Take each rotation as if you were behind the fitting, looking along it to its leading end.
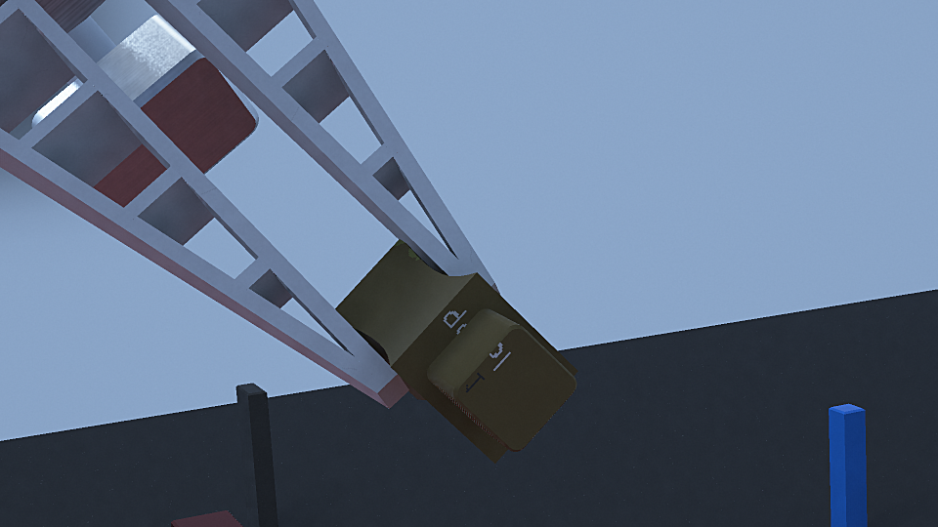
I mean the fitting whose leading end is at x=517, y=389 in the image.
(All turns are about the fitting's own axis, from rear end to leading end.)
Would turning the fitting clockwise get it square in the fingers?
no
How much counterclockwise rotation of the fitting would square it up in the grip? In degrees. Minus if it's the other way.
+5
